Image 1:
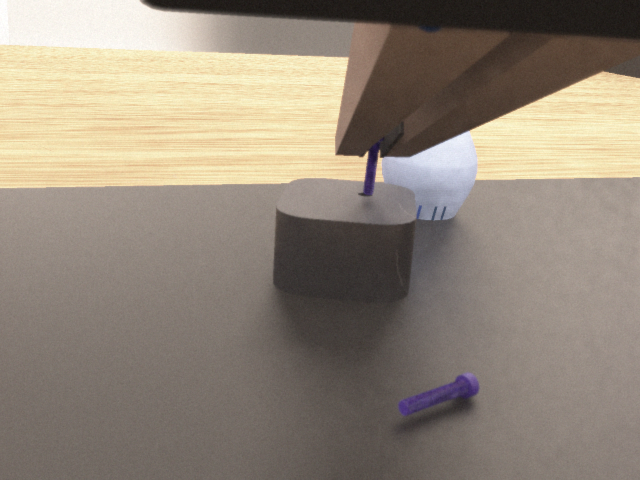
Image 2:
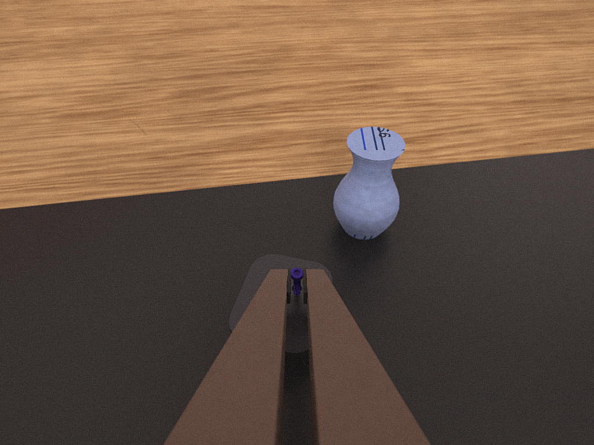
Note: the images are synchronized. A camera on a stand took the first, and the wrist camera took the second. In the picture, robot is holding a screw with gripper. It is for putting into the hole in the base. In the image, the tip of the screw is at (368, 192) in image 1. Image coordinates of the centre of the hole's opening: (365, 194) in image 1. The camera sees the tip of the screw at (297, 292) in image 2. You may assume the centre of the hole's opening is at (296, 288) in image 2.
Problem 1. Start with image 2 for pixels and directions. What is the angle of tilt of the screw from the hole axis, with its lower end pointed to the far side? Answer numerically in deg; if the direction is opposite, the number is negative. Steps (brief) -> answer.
Lower end at (297, 292)
10 mm back along its center line: (297, 282)
If it were straight, that would be at (296, 277)
The difference has a component of 4.0 px to the near side
At about 2.09 px/mm, that's 4.0 / 2.09 = 1.9 mm
Its upper end leans asin(1.9 / 10) = 11° that way, so its lower end points to the far side
Final answer: +11
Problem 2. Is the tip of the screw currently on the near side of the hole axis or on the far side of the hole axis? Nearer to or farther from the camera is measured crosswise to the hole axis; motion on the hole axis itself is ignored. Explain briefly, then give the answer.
Image 2: lower end at (297, 292), hole at (296, 288)
Image 1: lower end at (368, 192), hole at (365, 194)
Let g be the gap along the axis, d the offset away from image 2's camera, and s the offset to the right in image 2
s ≈ 0.1 mm
In image 2 it looks -1.6 mm out along the axis: 0.57 g + 0.82 d = -1.6
In image 1 it looks 0.6 mm out along the axis: 0.97 g + 0.24 d + 0.06 s = 0.6
Solving: g = 1.3 mm, d = -2.9 mm
Final answer: Near side
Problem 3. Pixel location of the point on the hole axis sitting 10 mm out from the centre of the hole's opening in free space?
(296, 273)
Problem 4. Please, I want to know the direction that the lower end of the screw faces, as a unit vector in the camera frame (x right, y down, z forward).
[0.00, 0.54, 0.84]
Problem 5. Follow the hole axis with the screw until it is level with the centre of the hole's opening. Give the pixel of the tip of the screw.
(297, 294)
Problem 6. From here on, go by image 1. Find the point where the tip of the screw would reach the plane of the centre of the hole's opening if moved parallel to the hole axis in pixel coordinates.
(367, 197)
